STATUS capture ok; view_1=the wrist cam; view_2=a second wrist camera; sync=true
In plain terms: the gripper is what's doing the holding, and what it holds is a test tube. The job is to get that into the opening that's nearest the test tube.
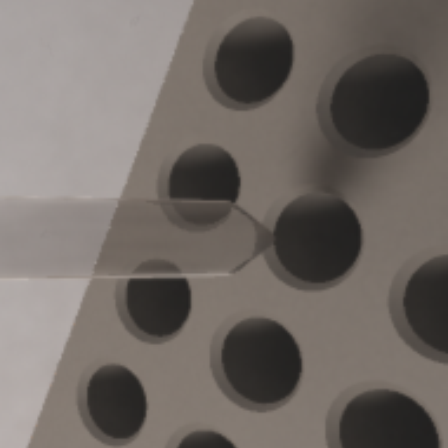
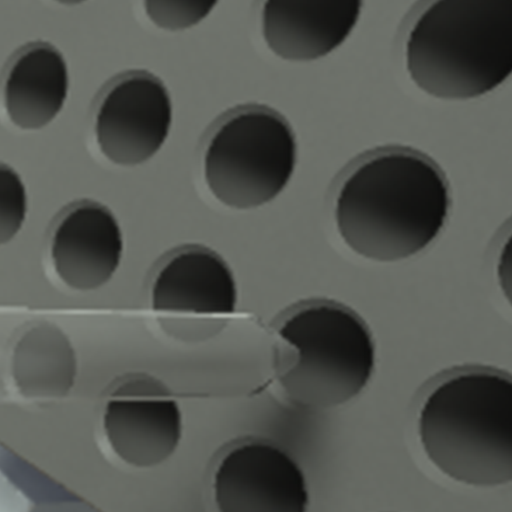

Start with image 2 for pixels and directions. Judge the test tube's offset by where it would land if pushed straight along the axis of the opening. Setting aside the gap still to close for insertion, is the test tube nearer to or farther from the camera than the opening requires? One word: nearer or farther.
nearer

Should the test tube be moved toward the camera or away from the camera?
away from the camera

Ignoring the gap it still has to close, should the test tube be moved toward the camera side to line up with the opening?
No

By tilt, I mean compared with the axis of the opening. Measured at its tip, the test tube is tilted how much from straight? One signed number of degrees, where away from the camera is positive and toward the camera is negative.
-2.4°

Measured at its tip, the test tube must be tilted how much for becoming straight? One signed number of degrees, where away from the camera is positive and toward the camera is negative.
+2.4°
